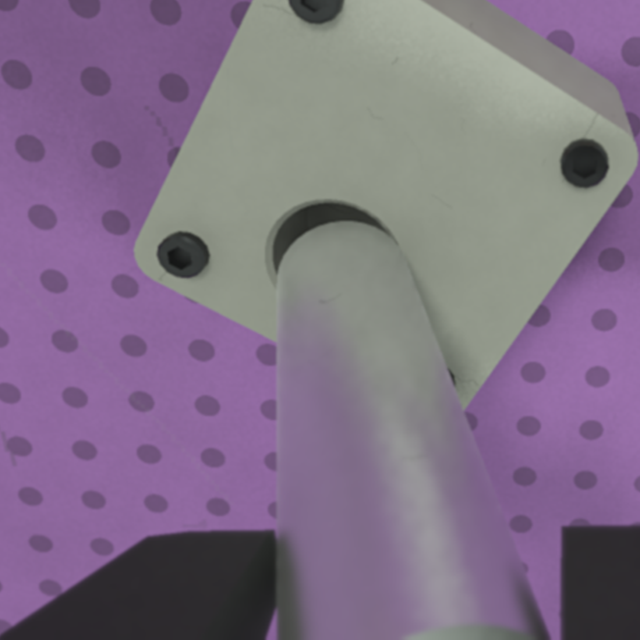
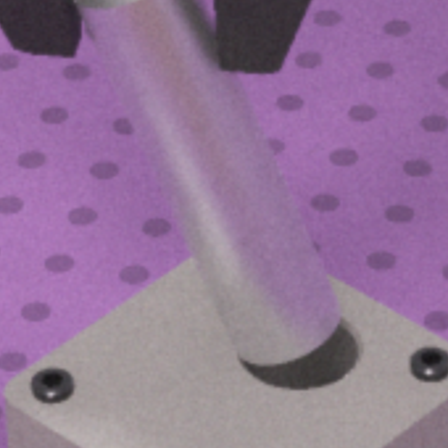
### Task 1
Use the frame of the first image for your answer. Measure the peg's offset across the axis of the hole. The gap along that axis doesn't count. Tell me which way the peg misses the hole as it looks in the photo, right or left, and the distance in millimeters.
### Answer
Right, 1.8 millimeters
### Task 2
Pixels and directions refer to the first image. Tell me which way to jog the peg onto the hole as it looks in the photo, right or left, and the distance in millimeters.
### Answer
Left, 1.8 millimeters
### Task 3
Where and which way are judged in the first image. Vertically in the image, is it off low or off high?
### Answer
Low
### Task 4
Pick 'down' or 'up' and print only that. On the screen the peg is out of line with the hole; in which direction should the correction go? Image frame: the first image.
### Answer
up
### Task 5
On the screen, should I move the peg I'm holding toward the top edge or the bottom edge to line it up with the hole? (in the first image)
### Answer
top
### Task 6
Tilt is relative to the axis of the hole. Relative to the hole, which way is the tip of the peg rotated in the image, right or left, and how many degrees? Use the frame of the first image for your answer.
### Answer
Left, 19.0 degrees
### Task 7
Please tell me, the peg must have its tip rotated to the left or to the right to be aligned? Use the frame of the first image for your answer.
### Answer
To the right.
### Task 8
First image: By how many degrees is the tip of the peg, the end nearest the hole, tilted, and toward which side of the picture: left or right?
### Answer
19.0° to the left
